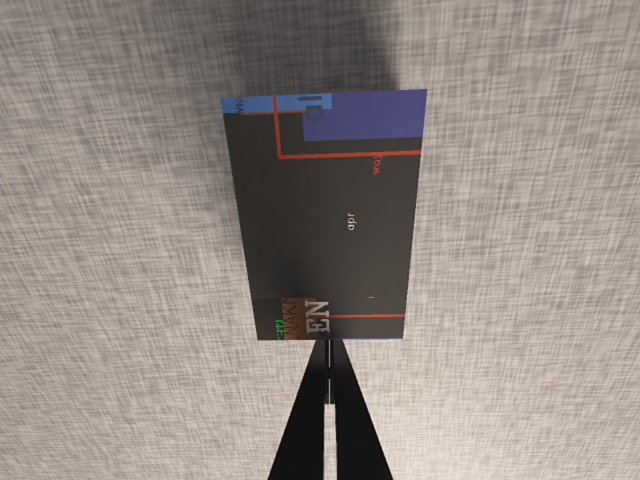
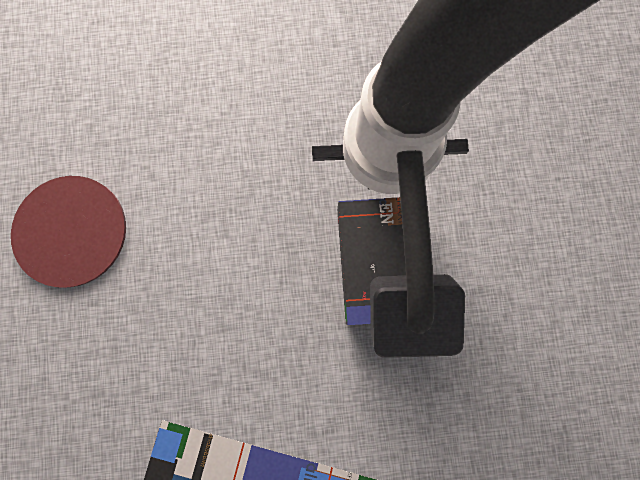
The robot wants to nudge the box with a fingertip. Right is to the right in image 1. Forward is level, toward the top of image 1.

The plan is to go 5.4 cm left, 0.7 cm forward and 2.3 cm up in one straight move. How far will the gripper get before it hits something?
All the way
